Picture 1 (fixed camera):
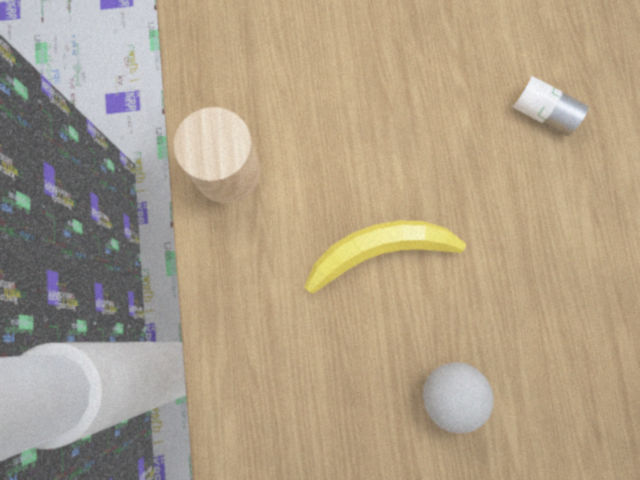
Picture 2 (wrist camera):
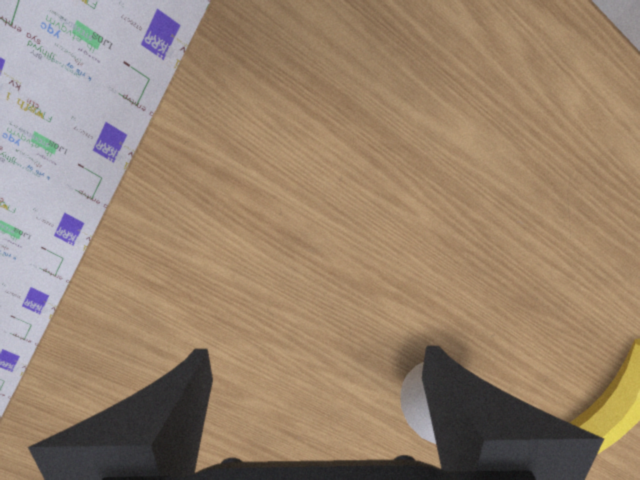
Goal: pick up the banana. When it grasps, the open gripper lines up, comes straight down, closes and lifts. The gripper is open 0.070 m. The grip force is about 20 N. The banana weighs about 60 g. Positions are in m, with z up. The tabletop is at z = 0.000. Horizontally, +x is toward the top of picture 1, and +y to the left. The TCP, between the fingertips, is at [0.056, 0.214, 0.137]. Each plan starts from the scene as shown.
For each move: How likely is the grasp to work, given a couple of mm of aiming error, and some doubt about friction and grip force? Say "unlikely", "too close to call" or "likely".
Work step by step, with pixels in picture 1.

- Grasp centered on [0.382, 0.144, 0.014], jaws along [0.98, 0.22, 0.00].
Open fingertips: [462, 182] and [482, 253]
Their height above the table: 0.014 m
Way in: clear.
Between the pads: nothing. They close 0.014 m to the side of it.
Answer: unlikely

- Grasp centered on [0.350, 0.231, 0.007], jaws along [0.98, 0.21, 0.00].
Open fingertips: [371, 216] and [388, 288]
Their height above the table: 0.007 m
Way in: clear.
The fingers overlap it by 0.018 m from their tips.
Width at the pads: 0.029 m
Once gripped, the pads press on it about 5° from head-on.
Weight: about 60 g
Center of mass: [380, 246], 0.007 m horizontally from the middle of where it's gripped
The pads can hold that.
Answer: likely

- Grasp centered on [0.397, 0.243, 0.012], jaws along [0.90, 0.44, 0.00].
Open fingertips: [349, 171] and [383, 235]
Their height above the table: 0.012 m
Way in: a finger hits the banana at [380, 235].
Answer: unlikely

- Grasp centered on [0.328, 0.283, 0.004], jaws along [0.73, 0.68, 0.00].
Open fingertips: [299, 249] and [350, 303]
Their height above the table: 0.004 m
Way in: clear.
The fingers overlap it by 0.017 m from their tips.
Width at the pads: 0.023 m
Once gripped, the pads press on it about 5° from head-on.
Weight: about 60 g
Center of mass: [380, 246], 0.060 m horizontally from the middle of where it's gripped
The pads can hold that.
Answer: likely
